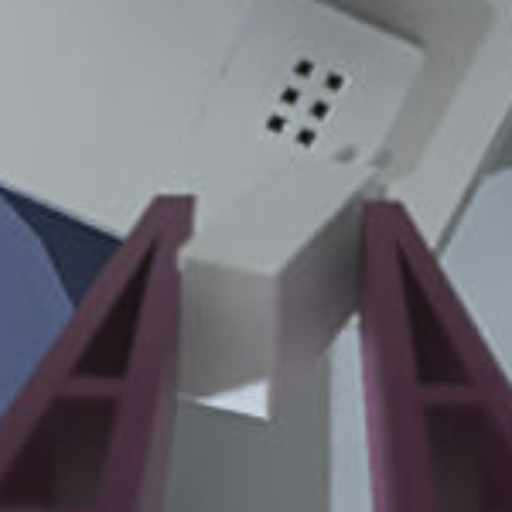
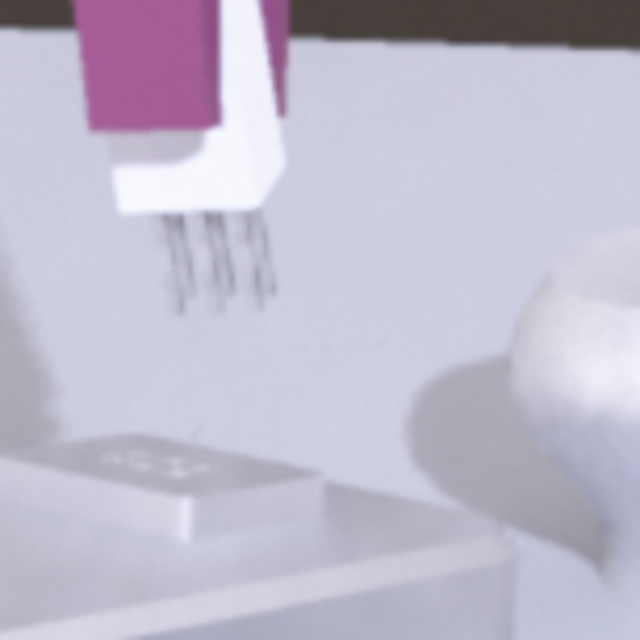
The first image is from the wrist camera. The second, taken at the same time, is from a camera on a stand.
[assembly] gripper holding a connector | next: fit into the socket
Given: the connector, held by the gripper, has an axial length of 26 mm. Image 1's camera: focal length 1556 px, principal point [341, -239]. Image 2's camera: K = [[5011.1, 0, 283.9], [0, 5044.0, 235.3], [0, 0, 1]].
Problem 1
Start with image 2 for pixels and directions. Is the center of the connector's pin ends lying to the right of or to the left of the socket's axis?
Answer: right
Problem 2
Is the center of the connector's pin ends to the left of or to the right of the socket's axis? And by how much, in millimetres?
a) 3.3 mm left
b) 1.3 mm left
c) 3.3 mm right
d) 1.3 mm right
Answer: c
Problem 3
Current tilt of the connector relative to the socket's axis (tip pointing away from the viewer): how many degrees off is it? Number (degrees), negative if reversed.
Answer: 15
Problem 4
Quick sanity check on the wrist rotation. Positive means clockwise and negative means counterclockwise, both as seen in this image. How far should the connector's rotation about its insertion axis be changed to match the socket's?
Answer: 23°
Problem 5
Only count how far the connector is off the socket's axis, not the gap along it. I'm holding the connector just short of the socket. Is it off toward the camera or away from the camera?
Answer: It's off away from the camera.
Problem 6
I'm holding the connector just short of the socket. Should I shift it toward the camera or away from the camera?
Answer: I should shift it toward the camera.
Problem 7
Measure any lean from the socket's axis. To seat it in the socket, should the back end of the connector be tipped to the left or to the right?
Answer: right
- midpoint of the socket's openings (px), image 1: [305, 103]
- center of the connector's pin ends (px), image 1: [366, 187]
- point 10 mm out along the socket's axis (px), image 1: [298, 163]
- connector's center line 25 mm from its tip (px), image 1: [230, 328]
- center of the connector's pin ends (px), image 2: [222, 303]
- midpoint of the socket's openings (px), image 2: [159, 464]
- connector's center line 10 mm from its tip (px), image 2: [196, 151]
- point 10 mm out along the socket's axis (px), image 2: [168, 298]
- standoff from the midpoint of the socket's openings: 9.2 mm
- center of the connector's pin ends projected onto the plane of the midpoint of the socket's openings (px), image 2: [214, 454]
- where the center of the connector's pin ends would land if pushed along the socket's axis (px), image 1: [367, 130]
